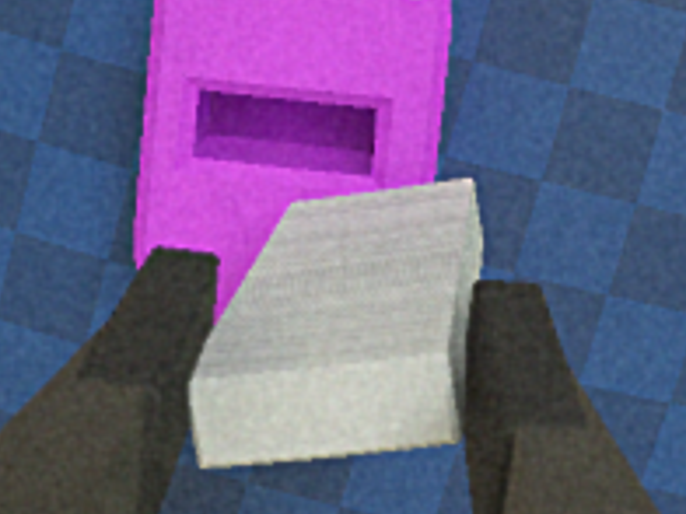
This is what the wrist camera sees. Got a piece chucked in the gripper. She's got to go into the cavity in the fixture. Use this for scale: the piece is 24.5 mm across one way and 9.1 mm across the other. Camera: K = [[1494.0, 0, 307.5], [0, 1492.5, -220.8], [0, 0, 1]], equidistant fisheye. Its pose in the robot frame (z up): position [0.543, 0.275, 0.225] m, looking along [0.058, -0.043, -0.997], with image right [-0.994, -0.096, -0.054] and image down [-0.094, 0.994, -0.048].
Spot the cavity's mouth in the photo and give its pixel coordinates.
(283, 136)
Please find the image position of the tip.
(387, 221)
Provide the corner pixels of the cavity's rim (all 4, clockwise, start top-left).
(196, 91), (378, 110), (371, 179), (190, 160)
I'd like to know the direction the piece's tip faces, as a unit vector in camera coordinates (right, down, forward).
[0.14, 0.02, 0.99]
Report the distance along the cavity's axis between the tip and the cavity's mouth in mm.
Hard to tell from nearly end-on: probably 0 to 22 mm. A side view would settle it.
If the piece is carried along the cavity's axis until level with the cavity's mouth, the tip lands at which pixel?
(387, 208)
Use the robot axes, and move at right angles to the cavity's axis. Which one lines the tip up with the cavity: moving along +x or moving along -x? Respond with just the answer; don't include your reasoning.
+x
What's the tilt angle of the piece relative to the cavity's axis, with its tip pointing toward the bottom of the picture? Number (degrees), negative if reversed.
-1
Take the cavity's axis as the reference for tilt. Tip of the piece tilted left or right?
Right
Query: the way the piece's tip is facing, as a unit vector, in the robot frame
[-0.09, -0.03, -1.00]
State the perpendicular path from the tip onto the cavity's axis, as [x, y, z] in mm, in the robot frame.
[15.3, -8.8, 0.0]
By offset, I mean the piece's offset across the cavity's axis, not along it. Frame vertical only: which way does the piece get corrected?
Toward the top
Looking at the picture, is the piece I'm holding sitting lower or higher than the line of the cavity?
lower
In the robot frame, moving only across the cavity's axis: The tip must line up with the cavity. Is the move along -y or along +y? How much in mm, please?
-y, 9 mm
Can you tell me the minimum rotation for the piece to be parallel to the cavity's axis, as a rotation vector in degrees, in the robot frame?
[2, -5, 0]
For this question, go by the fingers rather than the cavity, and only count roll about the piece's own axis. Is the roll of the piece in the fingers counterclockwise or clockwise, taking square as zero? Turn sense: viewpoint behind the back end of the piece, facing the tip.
Counterclockwise
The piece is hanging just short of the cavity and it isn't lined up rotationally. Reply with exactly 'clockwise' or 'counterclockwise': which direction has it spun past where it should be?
counterclockwise
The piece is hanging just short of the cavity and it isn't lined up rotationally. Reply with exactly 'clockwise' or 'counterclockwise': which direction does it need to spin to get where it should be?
clockwise
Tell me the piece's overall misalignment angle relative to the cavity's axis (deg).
5°
